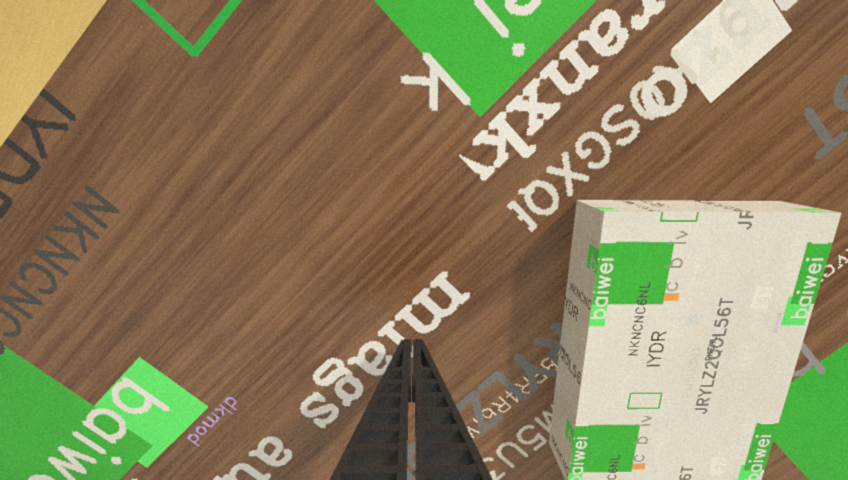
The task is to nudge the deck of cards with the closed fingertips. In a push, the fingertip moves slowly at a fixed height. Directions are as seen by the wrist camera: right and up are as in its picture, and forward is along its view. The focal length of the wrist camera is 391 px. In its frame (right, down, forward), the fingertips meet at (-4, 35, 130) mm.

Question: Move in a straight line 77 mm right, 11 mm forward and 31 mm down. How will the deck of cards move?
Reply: It slides, and turns counterclockwise by about 25° (seen from above).

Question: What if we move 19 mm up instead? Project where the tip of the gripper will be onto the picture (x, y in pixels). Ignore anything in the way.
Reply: (412, 288)

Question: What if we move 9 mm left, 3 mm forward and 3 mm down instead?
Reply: (385, 354)

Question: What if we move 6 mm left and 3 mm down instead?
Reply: (392, 354)

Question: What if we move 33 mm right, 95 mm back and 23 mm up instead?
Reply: (752, 383)
